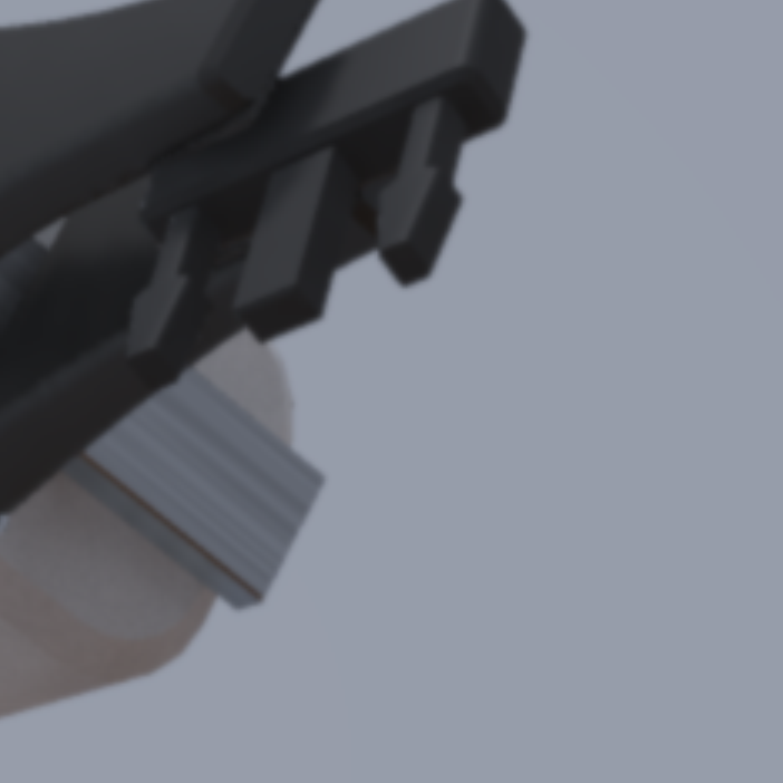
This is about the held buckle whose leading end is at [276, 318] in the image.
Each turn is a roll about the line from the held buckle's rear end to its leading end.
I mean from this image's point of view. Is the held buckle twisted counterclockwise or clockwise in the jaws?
Clockwise
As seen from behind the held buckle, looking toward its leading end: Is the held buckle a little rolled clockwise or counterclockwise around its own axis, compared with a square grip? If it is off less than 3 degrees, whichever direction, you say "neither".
Counterclockwise
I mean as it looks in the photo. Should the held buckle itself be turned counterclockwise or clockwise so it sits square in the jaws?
Counterclockwise
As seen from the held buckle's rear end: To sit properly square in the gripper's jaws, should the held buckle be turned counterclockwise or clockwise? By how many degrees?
Clockwise, 13 degrees
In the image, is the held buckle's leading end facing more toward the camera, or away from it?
Toward
